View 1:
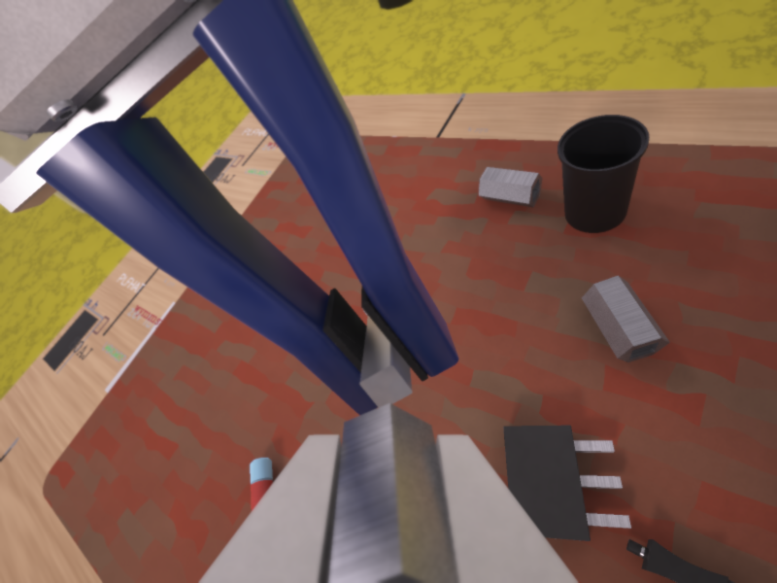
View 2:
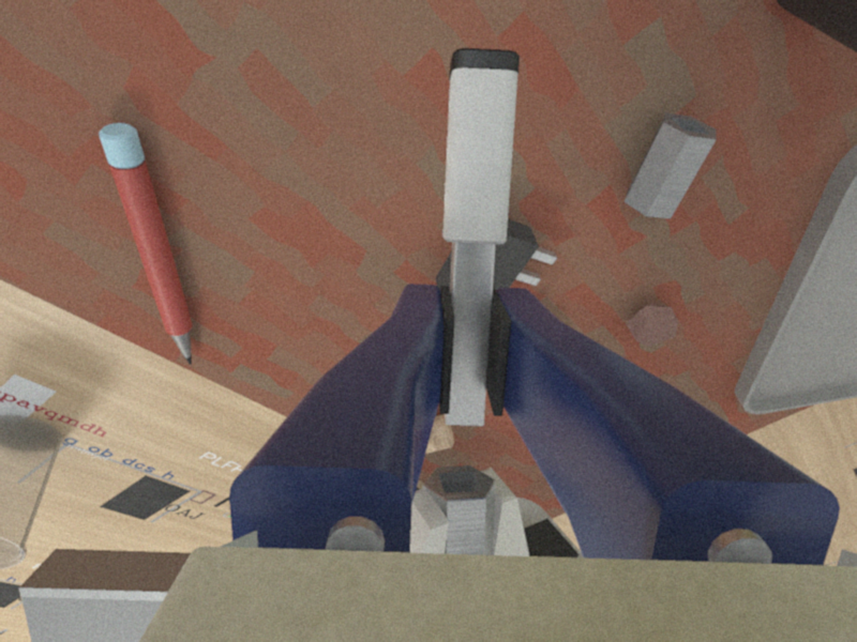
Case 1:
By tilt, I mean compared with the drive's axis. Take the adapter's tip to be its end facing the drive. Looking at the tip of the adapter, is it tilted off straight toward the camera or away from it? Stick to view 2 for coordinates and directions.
Toward

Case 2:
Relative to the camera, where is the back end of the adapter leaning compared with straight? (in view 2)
Away from the camera

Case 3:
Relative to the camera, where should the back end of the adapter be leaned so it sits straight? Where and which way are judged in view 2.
Toward the camera
